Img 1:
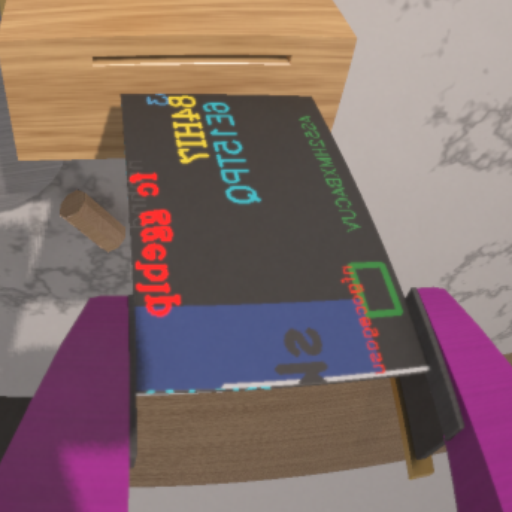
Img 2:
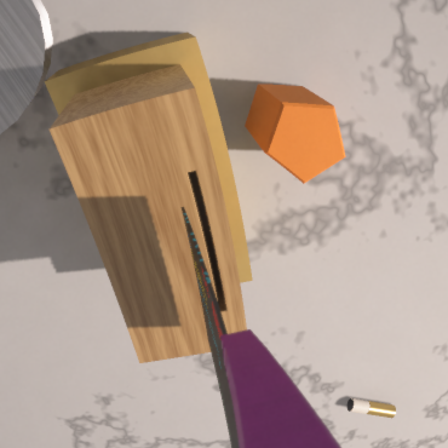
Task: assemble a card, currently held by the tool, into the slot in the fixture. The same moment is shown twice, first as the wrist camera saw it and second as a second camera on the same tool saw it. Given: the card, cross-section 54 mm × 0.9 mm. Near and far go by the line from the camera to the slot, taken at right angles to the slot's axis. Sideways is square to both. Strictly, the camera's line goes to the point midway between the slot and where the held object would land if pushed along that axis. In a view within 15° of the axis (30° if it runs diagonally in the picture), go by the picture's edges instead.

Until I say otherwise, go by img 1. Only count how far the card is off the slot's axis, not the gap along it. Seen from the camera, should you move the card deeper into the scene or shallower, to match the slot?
Shallower
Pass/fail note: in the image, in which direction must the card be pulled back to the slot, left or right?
Left
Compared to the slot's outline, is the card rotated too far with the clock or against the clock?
with
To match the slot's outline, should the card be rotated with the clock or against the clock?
against
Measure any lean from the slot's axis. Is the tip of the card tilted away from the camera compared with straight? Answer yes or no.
yes
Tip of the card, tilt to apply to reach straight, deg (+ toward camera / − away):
5°
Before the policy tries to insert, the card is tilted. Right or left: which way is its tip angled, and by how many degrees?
Left, 2 degrees
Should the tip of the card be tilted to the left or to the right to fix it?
The tip should be tilted to the right.
